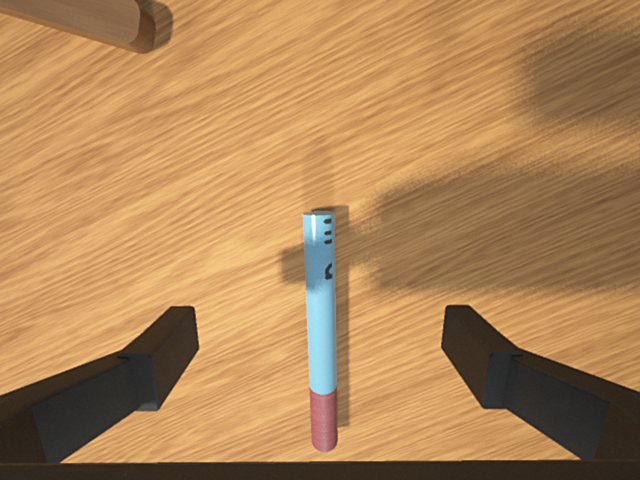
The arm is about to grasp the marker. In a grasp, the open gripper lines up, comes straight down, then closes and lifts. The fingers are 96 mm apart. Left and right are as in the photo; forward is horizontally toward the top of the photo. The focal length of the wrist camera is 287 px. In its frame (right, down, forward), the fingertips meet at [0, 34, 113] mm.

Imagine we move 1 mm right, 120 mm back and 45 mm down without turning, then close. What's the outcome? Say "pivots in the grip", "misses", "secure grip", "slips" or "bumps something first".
misses

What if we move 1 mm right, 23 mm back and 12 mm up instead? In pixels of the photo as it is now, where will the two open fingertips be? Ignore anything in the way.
[195, 402] and [453, 400]

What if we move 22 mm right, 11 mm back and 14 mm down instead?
[263, 332] and [476, 331]
